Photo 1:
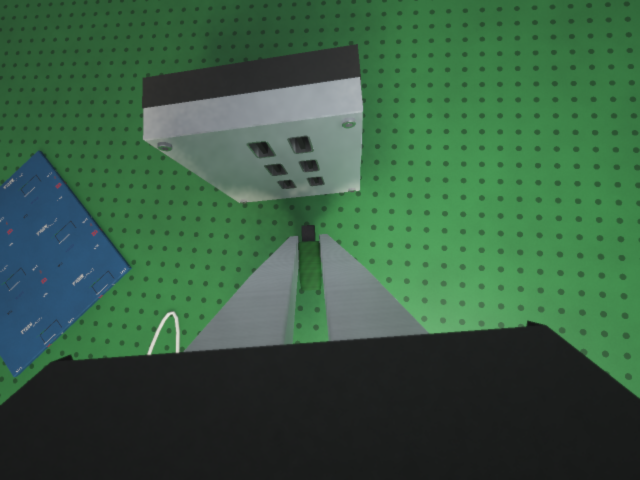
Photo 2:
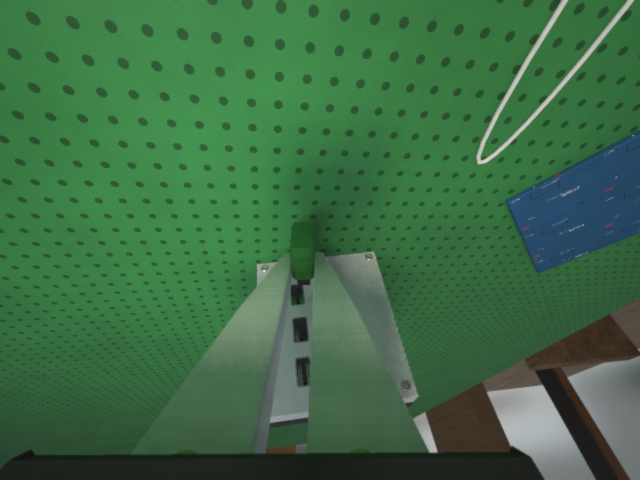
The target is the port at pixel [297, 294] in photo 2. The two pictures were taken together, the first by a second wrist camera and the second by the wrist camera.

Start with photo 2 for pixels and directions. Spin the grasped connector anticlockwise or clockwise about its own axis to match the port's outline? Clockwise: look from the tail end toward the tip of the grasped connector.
anticlockwise

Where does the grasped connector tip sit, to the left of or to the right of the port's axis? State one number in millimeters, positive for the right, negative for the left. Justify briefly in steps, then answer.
Tip at [304, 274], port at [297, 294]
Gap along the axis ≈ 28.4 mm
Pushed straight in, it lands at [306, 298]
Its miss has a component of 8.9 px to the right
Scale that way ≈ 1.51 px/mm
Offset = 8.9 / 1.51 = 5.9 mm
So: 5.9

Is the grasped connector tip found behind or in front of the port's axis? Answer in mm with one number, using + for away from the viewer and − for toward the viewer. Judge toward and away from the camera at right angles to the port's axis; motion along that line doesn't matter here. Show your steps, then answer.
Photo 2: tip at [304, 274], port at [297, 294]
Photo 1: tip at [308, 227], port at [315, 181]
Let g be the gap along the axis, d the offset away from photo 2's camera, and s the offset to the right in photo 2
s ≈ 5.9 mm
In photo 2 it looks 10.7 mm out along the axis: 0.49 g + 0.87 d - 0.03 s = 10.7
In photo 1 it looks 25.9 mm out along the axis: 0.94 g + 0.33 d + 0.04 s = 25.9
Solving: g = 28.6 mm, d = -3.6 mm
So: -3.6

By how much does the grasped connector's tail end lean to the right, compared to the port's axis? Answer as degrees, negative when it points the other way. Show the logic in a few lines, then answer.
Tip at [304, 274]
30 mm back along its center line: [302, 242]
If it were straight, that would be at [301, 242]
The difference has a component of 1.0 px to the right
At about 1.96 px/mm, that's 1.0 / 1.96 = 0.5 mm
Its tail end leans asin(0.5 / 30) = 1° that way, so its tip points to the left
So: 1

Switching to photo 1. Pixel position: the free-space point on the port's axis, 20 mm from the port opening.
[318, 213]

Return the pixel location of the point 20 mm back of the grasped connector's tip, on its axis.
[310, 261]

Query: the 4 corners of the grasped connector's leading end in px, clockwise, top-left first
[301, 225], [314, 224], [315, 229], [302, 229]

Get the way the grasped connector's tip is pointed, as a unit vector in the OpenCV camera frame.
[-0.05, -0.99, 0.14]

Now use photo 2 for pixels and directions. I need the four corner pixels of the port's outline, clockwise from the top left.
[290, 285], [302, 284], [304, 303], [291, 305]

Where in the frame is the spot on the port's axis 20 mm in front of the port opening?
[294, 278]

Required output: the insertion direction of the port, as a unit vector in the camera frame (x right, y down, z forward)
[0.01, 0.64, 0.77]

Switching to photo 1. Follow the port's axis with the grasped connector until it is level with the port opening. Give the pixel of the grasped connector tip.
[305, 180]
